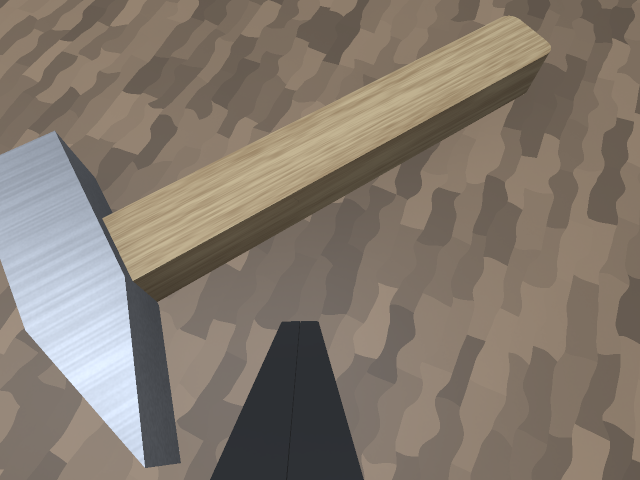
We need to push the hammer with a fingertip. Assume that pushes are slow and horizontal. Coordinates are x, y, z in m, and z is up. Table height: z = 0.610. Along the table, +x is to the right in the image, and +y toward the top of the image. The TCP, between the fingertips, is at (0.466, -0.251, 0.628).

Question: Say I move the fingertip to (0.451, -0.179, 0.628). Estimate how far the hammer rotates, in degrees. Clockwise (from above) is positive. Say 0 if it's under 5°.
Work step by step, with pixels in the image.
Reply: The push goes from (300, 330) to (265, 151).
In the image, it goes mostly up.
The center of mass is at (110, 256). Projected to the push's height, it's at (107, 253).
The push's line passes right of the center of mass.
Pushing up, right of the center of mass, turns it counterclockwise.
Answer: -21

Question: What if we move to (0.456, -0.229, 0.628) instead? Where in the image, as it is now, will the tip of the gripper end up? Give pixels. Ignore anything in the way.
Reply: (271, 269)
